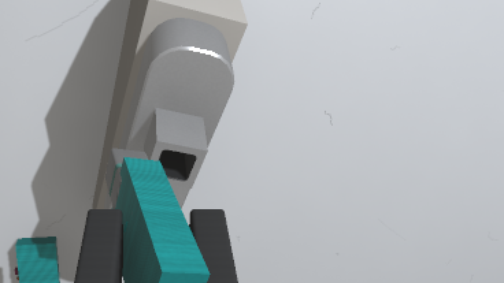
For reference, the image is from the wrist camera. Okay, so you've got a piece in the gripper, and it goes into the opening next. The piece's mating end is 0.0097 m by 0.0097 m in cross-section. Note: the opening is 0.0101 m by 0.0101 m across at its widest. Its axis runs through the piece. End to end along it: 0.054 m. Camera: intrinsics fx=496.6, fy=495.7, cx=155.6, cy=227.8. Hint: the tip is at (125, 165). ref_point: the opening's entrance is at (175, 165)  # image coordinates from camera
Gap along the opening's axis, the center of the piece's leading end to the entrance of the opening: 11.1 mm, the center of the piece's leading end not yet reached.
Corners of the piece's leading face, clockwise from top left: (111, 147), (145, 152), (137, 181), (105, 178)
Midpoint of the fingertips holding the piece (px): (156, 231)
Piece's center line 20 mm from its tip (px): (138, 207)
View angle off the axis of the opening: 41°
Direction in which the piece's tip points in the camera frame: [-0.21, -0.60, 0.77]
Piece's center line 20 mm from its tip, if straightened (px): (123, 219)
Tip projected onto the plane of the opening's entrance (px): (126, 139)
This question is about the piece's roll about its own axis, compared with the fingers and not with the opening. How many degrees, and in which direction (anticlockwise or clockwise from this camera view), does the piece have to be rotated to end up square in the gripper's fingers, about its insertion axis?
14°, anticlockwise
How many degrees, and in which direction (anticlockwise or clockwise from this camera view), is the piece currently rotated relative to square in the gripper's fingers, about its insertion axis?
14°, clockwise
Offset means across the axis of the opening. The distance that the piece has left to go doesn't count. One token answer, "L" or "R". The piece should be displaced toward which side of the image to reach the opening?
R
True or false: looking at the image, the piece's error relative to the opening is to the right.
False
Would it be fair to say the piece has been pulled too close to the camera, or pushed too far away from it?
pulled
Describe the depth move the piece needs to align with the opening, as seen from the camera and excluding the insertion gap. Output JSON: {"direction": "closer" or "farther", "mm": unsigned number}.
{"direction": "farther", "mm": 10}
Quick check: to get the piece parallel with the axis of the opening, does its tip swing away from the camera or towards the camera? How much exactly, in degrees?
10° towards
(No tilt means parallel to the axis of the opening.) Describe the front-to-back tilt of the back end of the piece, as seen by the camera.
Leaning toward the camera
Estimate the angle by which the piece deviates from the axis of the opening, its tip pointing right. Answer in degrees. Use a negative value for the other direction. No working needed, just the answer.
-11
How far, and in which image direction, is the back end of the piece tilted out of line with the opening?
11° to the right
